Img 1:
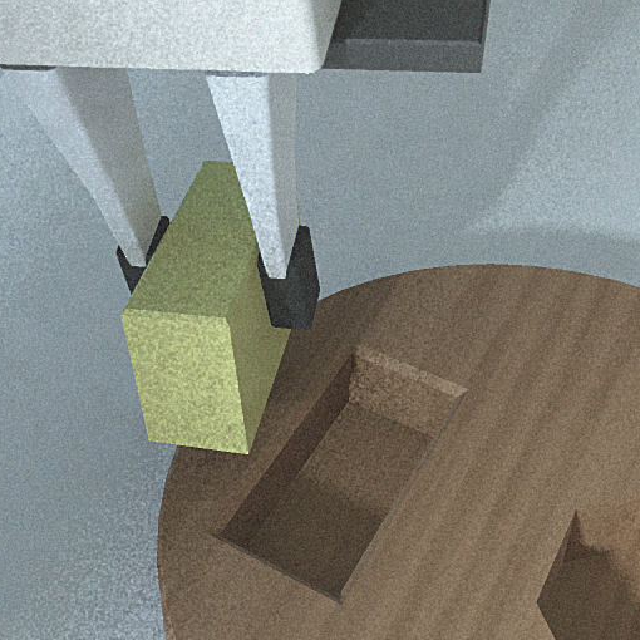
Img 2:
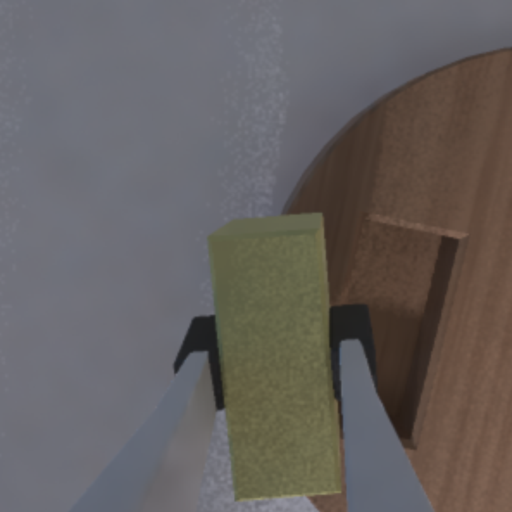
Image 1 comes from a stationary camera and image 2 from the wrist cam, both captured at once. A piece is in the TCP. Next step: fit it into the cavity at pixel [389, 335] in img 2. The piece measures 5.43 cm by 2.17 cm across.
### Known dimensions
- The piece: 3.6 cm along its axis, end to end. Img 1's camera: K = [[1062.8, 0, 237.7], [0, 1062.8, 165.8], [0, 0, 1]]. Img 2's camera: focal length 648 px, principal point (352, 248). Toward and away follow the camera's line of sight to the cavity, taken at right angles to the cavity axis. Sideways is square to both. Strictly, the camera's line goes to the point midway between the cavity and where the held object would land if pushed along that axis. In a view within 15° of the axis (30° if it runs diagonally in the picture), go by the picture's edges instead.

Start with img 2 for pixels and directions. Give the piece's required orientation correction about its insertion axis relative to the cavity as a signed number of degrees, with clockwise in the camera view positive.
17°
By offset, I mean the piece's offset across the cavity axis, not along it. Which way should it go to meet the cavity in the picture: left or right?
Right
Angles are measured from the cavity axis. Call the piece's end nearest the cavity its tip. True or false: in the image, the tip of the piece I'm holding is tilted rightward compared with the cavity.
True
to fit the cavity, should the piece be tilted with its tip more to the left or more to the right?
left
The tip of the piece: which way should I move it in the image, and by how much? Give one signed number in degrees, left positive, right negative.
5°
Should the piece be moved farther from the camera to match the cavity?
Yes
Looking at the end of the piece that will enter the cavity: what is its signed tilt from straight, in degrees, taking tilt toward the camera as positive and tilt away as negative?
-3°
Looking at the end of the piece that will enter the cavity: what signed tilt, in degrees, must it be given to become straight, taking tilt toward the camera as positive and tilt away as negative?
3°
